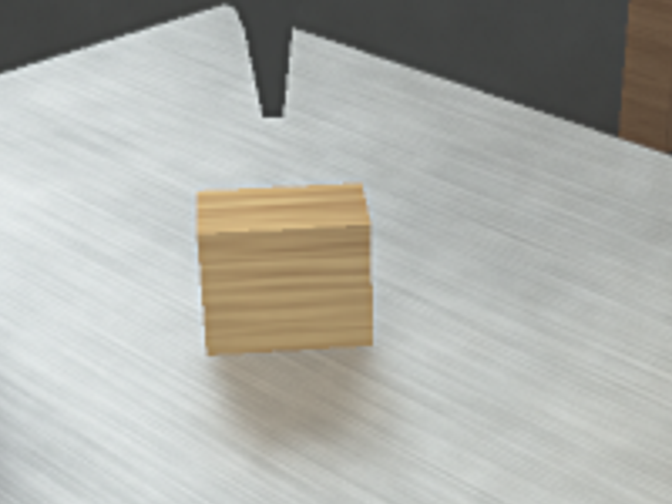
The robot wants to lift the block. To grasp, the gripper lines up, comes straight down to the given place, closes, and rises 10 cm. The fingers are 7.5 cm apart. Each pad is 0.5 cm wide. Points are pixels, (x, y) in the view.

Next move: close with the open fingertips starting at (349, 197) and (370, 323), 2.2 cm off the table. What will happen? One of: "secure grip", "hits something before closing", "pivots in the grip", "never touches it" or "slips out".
secure grip
